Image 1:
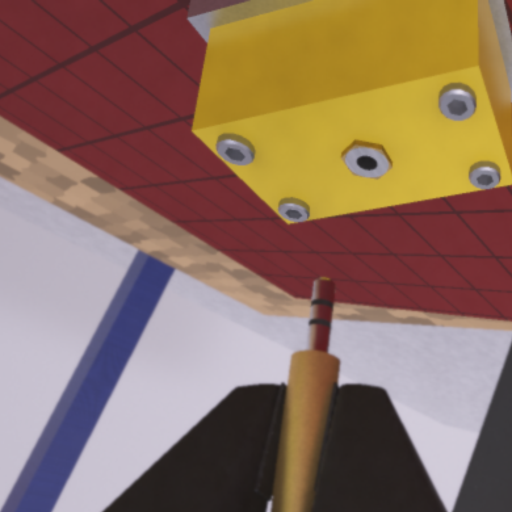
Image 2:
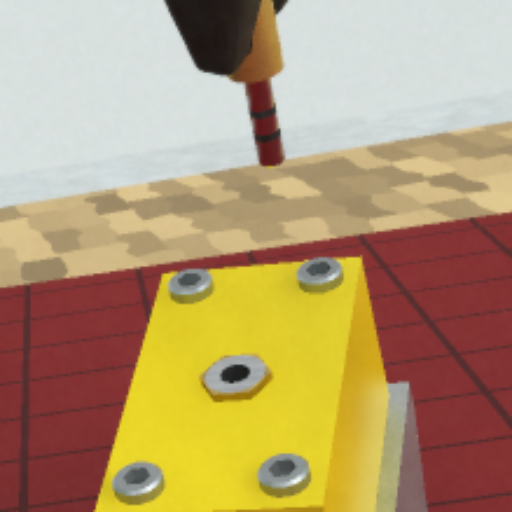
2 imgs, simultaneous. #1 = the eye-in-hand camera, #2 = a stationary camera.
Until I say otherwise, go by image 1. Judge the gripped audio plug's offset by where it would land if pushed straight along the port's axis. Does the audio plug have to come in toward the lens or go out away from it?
out

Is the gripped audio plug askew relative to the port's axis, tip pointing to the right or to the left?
Right

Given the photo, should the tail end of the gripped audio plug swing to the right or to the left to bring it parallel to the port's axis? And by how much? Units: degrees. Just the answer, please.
1.6° right
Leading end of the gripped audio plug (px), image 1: (325, 281)
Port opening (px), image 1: (367, 162)
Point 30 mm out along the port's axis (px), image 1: (359, 293)
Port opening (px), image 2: (235, 373)
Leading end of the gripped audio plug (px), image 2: (272, 163)
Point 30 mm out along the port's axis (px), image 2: (191, 195)
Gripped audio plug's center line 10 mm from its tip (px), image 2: (260, 96)
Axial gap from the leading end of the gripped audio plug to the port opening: 33.8 mm
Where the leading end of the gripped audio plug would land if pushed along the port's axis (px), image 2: (317, 368)
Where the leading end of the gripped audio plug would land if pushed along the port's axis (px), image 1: (338, 119)
